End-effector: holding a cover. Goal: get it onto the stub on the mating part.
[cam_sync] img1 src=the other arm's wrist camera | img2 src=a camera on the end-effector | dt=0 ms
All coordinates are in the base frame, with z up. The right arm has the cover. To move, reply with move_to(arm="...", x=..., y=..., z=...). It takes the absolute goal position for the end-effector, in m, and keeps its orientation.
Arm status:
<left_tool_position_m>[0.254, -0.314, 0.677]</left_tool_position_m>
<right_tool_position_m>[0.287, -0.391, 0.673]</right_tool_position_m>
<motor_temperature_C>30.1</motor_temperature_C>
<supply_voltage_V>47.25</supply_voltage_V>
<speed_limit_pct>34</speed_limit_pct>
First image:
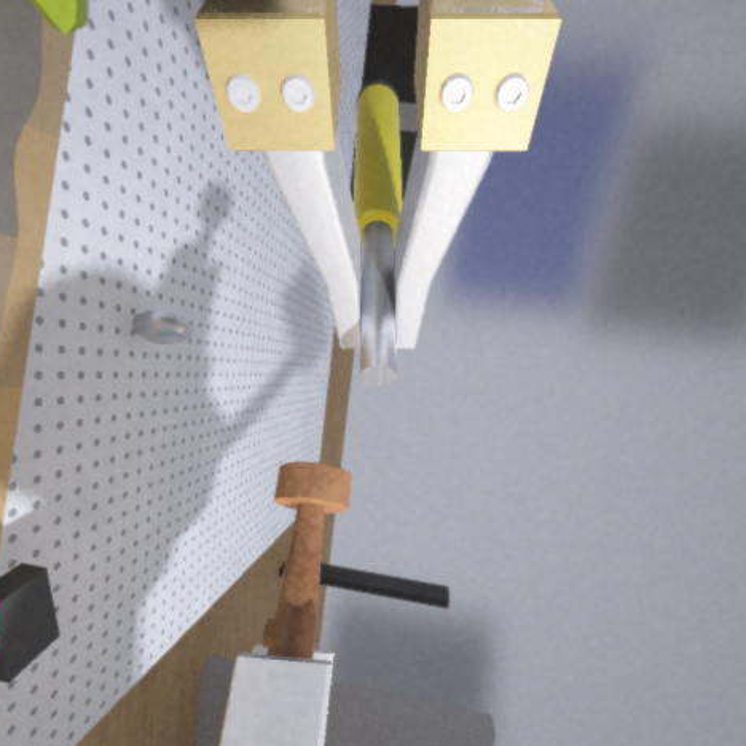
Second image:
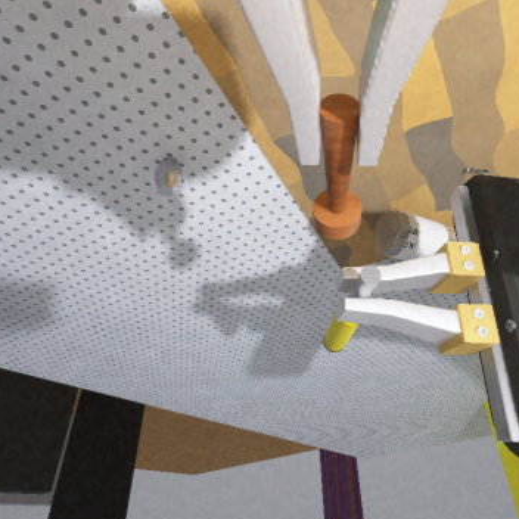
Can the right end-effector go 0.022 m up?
move_to(arm="right", x=0.287, y=-0.391, z=0.695)
